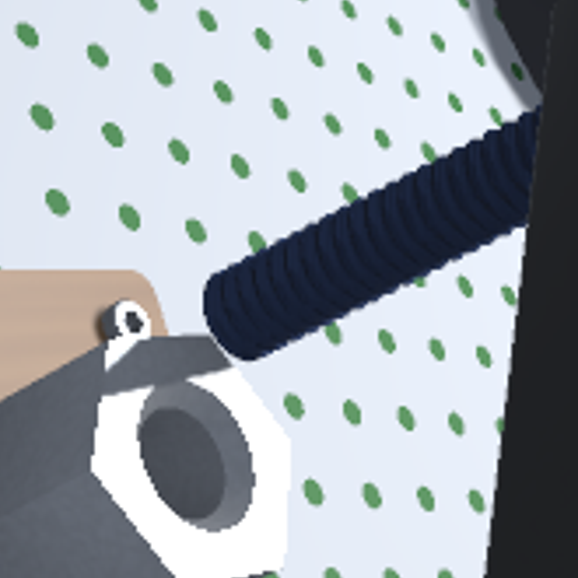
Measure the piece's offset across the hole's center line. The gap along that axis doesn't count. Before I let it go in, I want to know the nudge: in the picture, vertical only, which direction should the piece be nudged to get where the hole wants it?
Down
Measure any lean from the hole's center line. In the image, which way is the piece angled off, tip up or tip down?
Tip up
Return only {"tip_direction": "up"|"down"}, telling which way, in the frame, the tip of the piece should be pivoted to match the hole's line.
{"tip_direction": "down"}
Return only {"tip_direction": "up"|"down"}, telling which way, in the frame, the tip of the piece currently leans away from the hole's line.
{"tip_direction": "up"}
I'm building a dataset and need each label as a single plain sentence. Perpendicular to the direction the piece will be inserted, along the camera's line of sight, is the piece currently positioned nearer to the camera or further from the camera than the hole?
It is positioned further from the camera.
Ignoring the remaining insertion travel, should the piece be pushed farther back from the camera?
No.
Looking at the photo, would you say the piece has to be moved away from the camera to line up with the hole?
No
